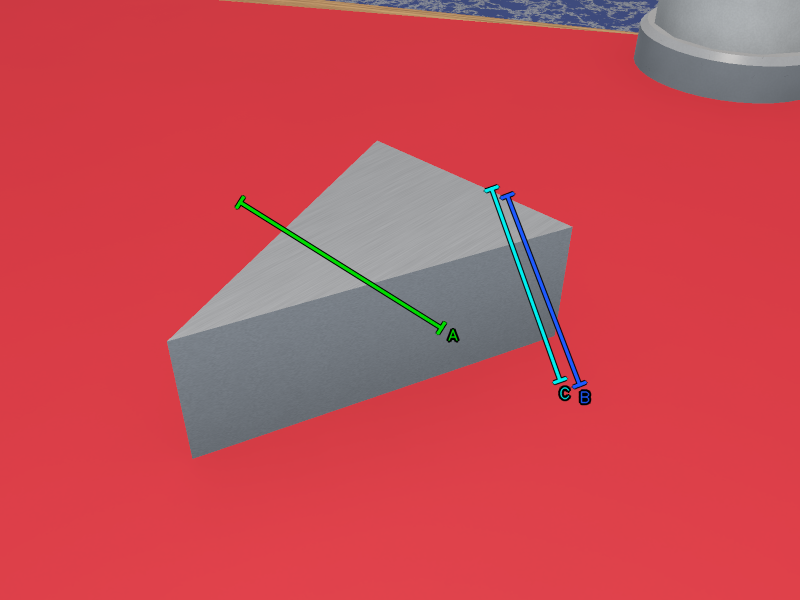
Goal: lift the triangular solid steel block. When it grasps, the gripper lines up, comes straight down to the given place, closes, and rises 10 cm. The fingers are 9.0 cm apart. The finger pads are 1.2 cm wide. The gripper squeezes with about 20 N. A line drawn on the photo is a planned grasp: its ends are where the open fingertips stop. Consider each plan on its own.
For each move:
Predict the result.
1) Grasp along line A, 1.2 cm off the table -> A finger hits the triangular solid steel block on the way in.
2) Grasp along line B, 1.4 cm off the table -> It slips out of the fingers as they lift.
